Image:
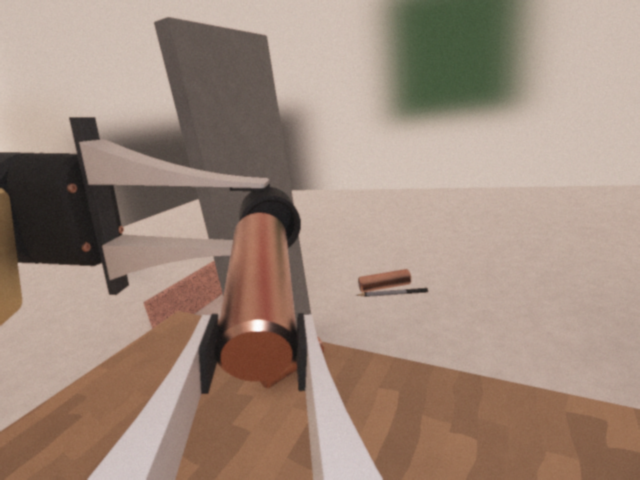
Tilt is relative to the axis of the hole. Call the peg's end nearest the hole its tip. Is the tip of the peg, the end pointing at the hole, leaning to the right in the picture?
Yes
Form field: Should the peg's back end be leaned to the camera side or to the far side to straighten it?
The back end should be leaned 7° to the camera side.
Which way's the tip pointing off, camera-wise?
Toward the camera.
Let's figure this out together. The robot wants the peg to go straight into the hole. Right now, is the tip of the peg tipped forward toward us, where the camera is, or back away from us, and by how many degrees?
Forward toward us, 7 degrees.
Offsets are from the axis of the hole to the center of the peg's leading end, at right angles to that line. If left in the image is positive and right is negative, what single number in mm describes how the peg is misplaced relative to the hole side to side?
+6 mm
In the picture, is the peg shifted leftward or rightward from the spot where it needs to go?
It's shifted leftward.
